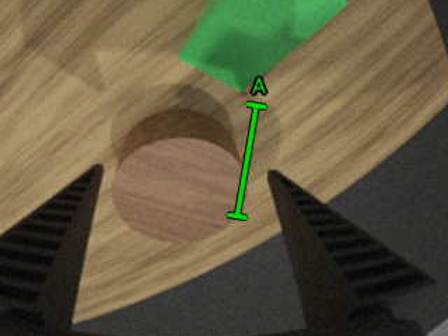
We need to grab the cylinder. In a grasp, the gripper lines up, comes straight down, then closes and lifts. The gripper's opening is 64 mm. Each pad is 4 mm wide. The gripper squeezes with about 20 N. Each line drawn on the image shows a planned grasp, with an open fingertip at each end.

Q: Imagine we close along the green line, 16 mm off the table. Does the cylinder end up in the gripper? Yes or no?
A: No
